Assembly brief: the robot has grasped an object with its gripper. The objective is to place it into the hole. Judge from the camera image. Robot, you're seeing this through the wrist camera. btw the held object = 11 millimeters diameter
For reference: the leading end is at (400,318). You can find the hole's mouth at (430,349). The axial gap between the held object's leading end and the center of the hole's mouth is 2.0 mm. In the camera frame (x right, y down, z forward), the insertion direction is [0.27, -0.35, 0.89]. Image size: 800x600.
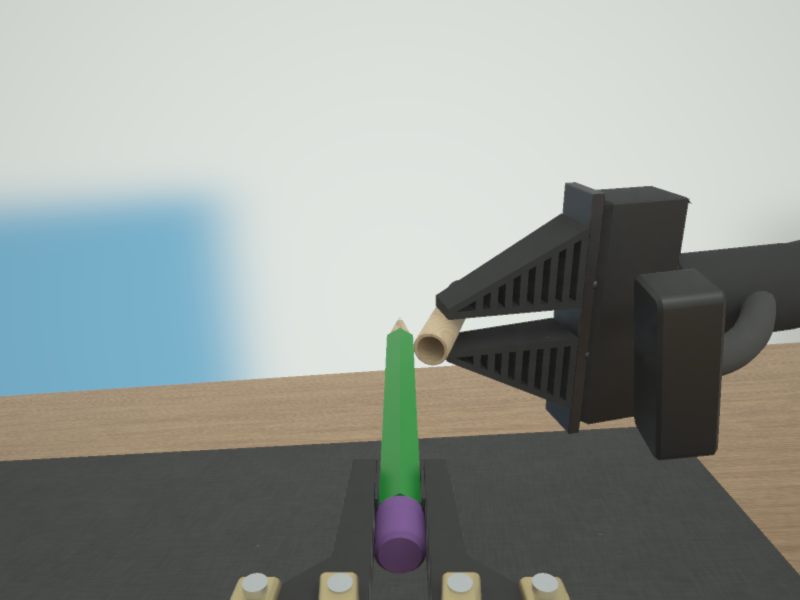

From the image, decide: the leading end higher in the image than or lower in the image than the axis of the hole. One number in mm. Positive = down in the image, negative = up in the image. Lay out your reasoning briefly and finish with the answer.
Leading end at (400,318), hole at (430,349)
Gap along the axis ≈ 2.0 mm
Pushed straight in, it lands at (401,316)
Its miss has a component of 29.7 px up in the image
Scale that way ≈ 2.27 px/mm
Offset = 29.7 / 2.27 = 13.1 mm
So: -13.1
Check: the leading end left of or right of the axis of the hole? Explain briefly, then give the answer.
Leading end at (400,318), hole at (430,349)
Gap along the axis ≈ 2.0 mm
Pushed straight in, it lands at (401,316)
Its miss has a component of 29.8 px left
Scale that way ≈ 2.43 px/mm
Offset = 29.8 / 2.43 = 12.3 mm
So: left
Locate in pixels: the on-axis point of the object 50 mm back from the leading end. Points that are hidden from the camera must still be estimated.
(400,373)
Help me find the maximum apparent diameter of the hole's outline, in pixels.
29 px
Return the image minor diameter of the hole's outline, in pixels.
25 px
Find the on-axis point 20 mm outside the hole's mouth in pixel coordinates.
(418,371)
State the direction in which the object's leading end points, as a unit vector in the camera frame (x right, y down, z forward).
[0.00, -0.34, 0.94]
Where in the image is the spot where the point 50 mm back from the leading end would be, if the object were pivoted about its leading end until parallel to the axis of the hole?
(358,375)
